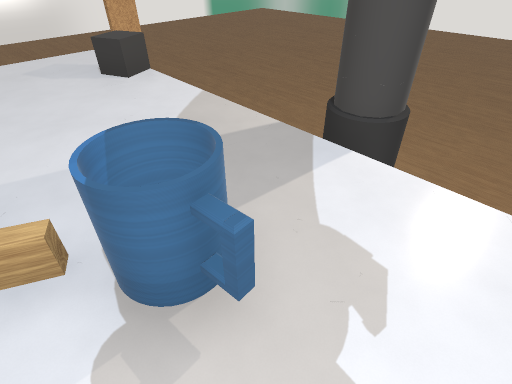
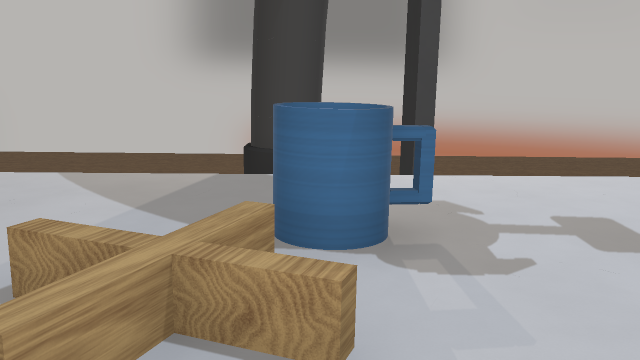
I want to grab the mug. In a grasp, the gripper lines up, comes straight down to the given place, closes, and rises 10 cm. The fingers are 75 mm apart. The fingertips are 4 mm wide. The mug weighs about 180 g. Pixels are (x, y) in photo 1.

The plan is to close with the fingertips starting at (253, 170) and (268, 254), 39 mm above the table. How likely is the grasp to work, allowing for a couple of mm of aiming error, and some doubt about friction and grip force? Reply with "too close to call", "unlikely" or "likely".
unlikely
